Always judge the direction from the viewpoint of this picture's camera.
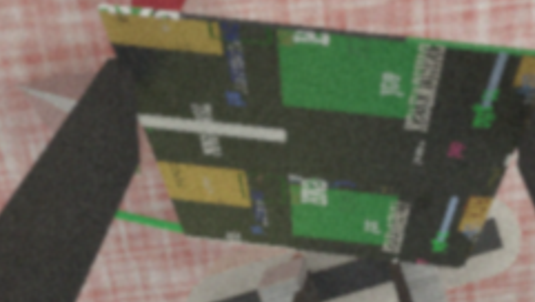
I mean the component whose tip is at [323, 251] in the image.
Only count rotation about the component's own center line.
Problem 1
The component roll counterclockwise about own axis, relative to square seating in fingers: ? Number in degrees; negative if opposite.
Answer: -6
